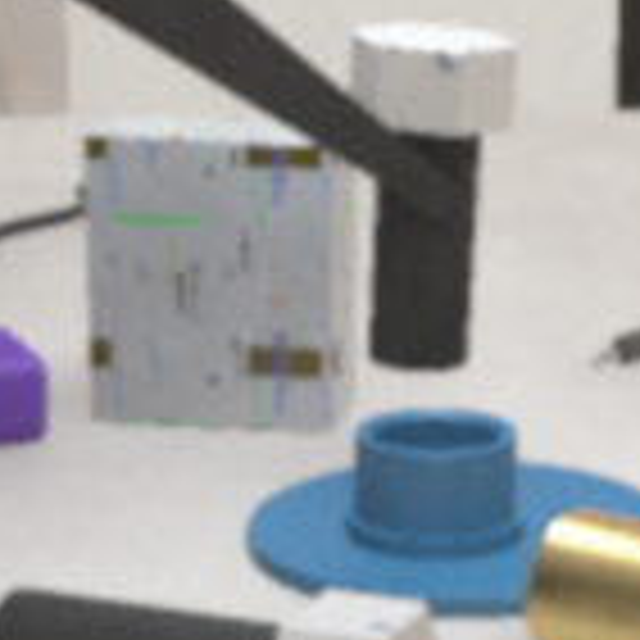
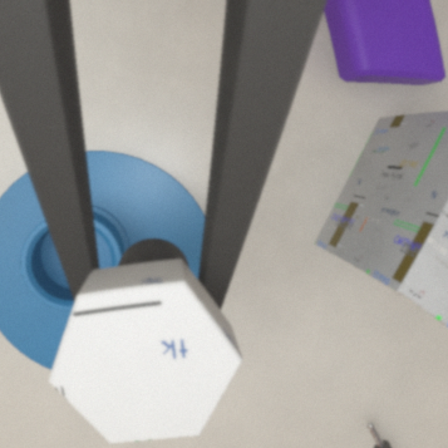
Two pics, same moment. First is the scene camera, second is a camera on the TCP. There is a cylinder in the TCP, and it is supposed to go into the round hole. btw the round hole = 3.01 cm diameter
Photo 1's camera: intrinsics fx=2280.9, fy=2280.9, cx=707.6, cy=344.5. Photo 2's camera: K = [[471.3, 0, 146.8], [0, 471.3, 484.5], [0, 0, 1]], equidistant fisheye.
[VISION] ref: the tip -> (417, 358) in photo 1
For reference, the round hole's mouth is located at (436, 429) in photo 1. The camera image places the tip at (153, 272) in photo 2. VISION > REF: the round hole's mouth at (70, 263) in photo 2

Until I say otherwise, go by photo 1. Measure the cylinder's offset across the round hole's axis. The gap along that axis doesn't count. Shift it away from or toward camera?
Toward
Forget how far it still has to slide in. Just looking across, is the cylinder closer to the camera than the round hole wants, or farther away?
farther away
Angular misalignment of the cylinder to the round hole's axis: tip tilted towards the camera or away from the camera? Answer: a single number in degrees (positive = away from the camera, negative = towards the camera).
1.0
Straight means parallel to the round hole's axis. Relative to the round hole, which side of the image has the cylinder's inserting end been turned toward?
Left
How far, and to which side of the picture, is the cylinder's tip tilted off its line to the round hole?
2.5° to the left
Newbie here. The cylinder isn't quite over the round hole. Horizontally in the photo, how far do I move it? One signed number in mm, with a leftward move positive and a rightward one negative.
-4.6 mm
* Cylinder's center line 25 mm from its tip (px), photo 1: (423, 258)
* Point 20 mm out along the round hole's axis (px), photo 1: (437, 346)
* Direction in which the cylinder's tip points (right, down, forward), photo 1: [-0.08, 0.96, 0.26]
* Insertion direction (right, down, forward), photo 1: [-0.04, 0.97, 0.25]
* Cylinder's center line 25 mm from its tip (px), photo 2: (151, 292)
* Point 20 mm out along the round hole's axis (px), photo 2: (60, 275)
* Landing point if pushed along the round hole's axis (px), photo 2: (153, 267)
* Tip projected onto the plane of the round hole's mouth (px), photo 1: (417, 394)
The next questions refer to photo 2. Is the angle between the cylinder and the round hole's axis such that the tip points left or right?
Right
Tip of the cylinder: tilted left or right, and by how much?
Right by 1.5°
